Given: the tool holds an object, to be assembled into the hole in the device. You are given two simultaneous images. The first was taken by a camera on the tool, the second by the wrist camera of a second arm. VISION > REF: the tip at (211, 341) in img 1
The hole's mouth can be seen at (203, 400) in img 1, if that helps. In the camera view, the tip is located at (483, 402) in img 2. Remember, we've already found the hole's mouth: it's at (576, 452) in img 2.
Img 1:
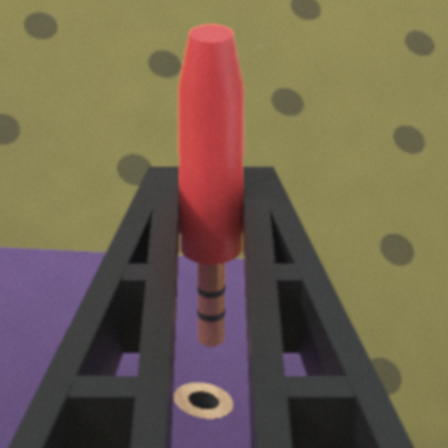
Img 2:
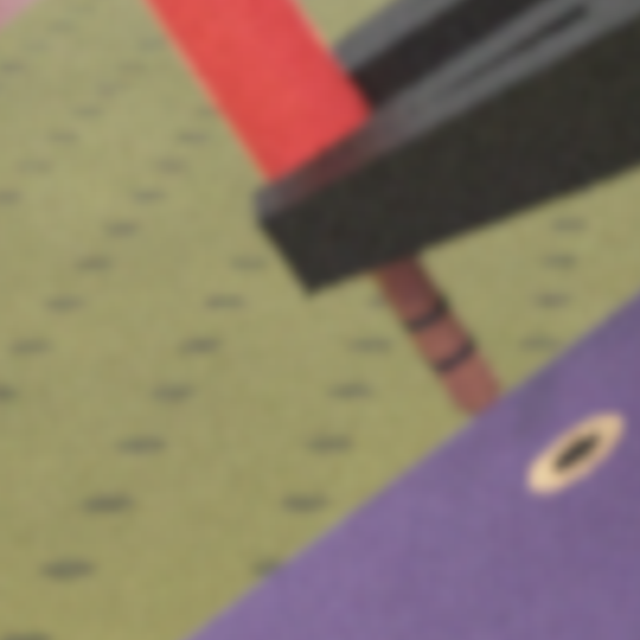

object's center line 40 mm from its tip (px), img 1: (211, 55)
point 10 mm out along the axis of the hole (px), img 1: (215, 330)
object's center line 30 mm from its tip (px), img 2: (247, 40)
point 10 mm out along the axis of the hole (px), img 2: (490, 339)
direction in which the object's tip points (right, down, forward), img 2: [0.45, 0.67, 0.58]
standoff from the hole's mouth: 6.7 mm
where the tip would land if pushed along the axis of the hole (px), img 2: (540, 476)
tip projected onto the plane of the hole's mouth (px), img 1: (203, 387)

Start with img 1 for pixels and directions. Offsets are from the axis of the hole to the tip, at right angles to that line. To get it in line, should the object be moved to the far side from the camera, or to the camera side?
To the camera side, 2.9 mm.

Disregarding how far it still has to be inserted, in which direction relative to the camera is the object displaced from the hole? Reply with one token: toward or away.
away

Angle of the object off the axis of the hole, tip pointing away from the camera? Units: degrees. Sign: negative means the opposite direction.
7

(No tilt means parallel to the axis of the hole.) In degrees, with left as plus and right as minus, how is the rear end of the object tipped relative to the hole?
+8°

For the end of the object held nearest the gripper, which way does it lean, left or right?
left

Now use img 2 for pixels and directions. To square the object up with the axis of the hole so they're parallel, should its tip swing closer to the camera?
yes

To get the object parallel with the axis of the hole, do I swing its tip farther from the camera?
no

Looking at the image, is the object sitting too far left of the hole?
Yes
